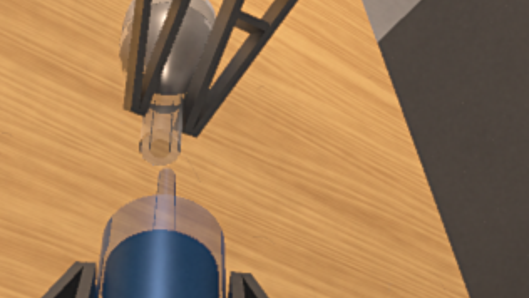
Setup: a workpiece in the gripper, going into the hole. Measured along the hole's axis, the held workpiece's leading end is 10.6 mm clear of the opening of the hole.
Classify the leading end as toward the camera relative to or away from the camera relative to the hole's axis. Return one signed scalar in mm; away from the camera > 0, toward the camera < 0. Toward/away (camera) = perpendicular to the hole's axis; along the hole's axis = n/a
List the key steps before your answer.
Leading end at (167, 175), hole at (159, 148)
Gap along the axis ≈ 10.6 mm
Pushed straight in, it lands at (168, 148)
Its miss has a component of 0.8 px toward the camera
Scale that way ≈ 4.05 px/mm
Offset = 0.8 / 4.05 = 0.2 mm
Answer: -0.2

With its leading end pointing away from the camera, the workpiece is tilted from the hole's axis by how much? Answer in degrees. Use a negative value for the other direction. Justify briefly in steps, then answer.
If it were straight, the workpiece would be seen about 32° from end-on
It's seen about 34° from end-on
Its tail end leans 34 - 32 = 2° away from the camera, so its leading end points toward the camera
Answer: -2

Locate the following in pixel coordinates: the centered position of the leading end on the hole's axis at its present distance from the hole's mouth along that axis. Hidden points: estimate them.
(157, 175)
